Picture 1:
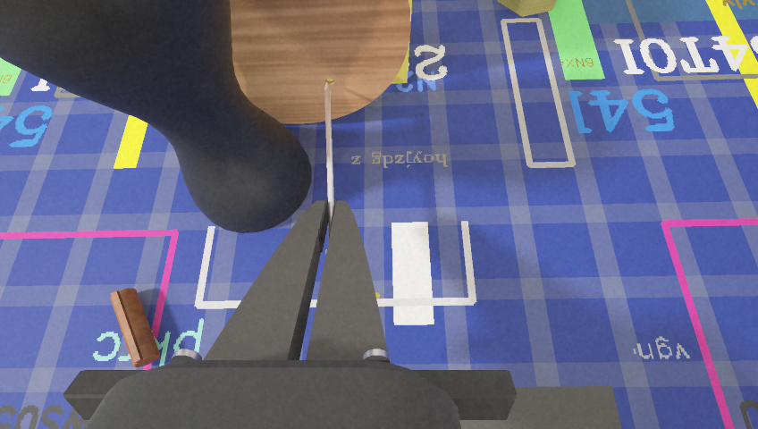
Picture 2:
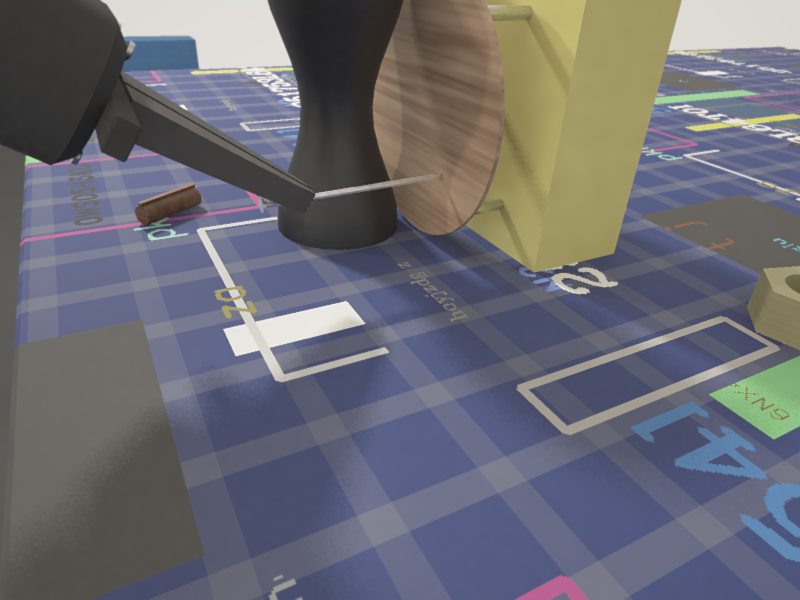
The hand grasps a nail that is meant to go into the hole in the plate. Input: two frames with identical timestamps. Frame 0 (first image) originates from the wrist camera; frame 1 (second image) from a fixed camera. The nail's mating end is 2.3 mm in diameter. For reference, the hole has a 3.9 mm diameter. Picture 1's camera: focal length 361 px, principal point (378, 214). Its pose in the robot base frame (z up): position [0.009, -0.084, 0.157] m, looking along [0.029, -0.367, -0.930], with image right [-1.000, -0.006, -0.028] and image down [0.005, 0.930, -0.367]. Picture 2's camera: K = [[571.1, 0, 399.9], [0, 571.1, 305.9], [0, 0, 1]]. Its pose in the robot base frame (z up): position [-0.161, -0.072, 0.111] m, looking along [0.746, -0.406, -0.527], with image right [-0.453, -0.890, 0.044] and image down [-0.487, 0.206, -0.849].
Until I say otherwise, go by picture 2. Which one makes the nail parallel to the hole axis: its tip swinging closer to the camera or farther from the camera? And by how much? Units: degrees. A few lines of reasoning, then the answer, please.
Tip at (438, 176)
50 mm back along its center line: (329, 194)
If it were straight, that would be at (325, 191)
The difference has a component of 3.2 px closer to the camera
At about 0.89 px/mm, that's 3.2 / 0.89 = 3.6 mm
Its rear end leans asin(3.6 / 50) = 4° that way, so its tip points farther from the camera
Final answer: Closer, 4 degrees

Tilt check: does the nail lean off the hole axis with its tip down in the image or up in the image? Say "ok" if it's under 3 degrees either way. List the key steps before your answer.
Tip at (438, 176)
50 mm back along its center line: (329, 194)
If it were straight, that would be at (325, 191)
The difference has a component of 3.3 px down in the image
At about 2.71 px/mm, that's 3.3 / 2.71 = 1.2 mm
Its rear end leans asin(1.2 / 50) = 1° that way, so its tip points up in the image
Final answer: ok

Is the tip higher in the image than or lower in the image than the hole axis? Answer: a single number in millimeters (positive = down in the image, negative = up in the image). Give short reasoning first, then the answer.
Tip at (438, 176), hole at (441, 178)
Gap along the axis ≈ 1.1 mm
Pushed straight in, it lands at (440, 175)
Its miss has a component of 2.6 px up in the image
Scale that way ≈ 2.46 px/mm
Offset = 2.6 / 2.46 = 1.1 mm
Final answer: -1.1
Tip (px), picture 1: (327, 82)
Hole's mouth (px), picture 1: (329, 81)
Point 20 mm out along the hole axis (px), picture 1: (327, 119)
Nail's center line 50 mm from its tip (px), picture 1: (330, 185)
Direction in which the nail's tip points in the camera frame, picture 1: [-0.08, -0.92, 0.37]
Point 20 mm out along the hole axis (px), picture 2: (399, 184)
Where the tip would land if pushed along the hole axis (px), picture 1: (327, 80)
